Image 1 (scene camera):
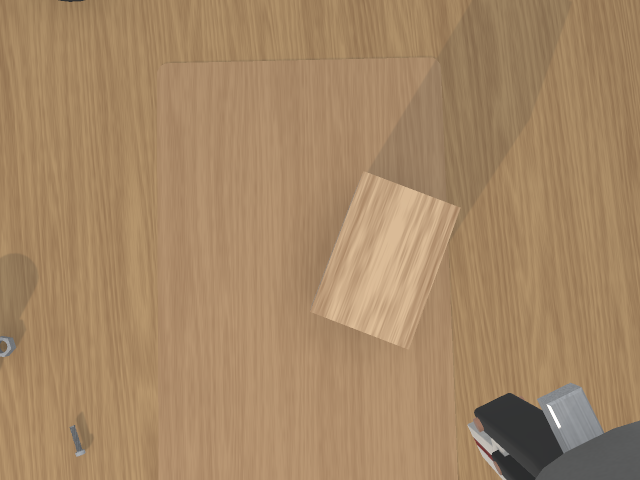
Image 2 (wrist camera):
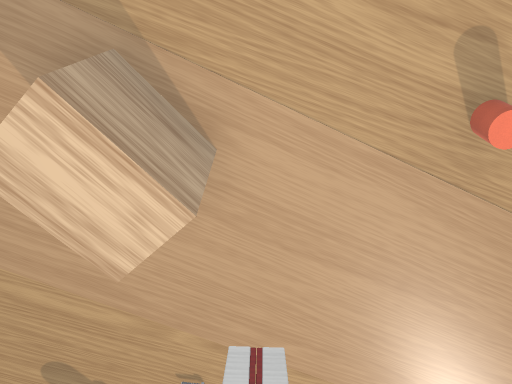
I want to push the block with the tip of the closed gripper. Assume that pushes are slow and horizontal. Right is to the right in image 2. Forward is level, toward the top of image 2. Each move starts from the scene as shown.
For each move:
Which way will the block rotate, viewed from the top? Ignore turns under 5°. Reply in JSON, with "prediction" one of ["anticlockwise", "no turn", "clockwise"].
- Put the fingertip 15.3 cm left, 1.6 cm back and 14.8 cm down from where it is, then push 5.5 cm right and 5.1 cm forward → {"prediction": "clockwise"}
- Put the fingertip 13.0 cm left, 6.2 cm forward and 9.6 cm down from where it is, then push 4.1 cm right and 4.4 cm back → {"prediction": "no turn"}
